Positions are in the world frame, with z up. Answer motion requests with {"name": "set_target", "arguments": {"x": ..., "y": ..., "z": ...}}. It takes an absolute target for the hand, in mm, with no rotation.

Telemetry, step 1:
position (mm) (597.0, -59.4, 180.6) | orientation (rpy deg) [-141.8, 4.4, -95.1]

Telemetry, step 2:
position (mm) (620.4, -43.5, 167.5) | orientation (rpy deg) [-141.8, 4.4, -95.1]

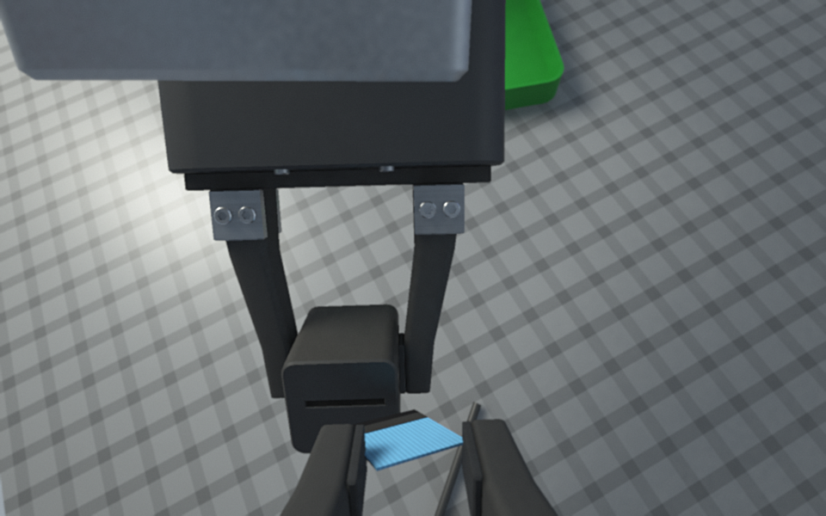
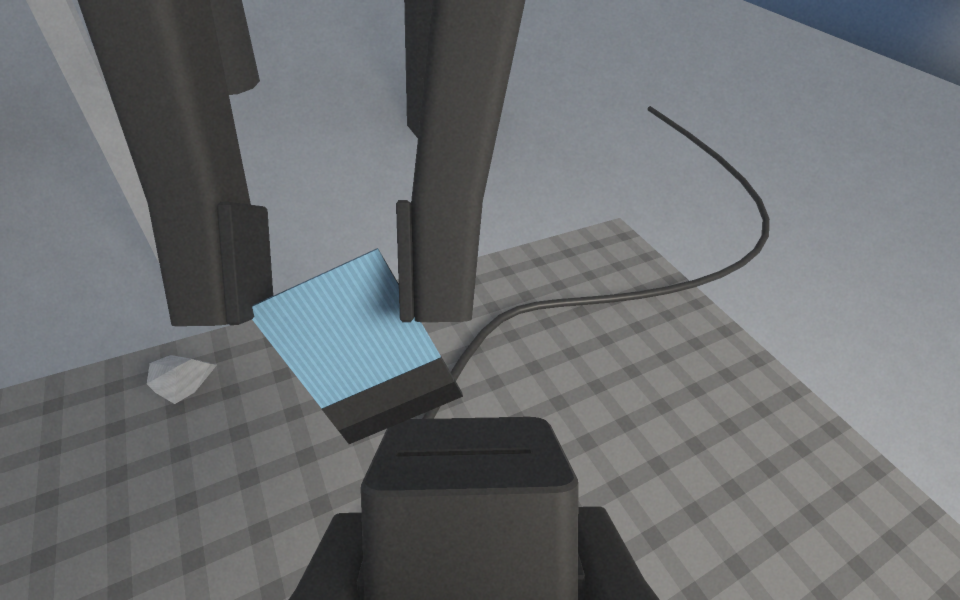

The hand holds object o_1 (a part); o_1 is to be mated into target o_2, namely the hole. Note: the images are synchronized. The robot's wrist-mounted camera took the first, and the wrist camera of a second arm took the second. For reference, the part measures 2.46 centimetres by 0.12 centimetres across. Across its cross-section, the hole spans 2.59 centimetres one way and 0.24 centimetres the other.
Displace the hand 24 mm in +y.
{"name": "set_target", "arguments": {"x": 620.4, "y": -19.5, "z": 167.5}}

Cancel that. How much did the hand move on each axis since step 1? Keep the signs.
(23.4, 15.9, -13.1)

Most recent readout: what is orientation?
[-141.8, 4.4, -95.1]
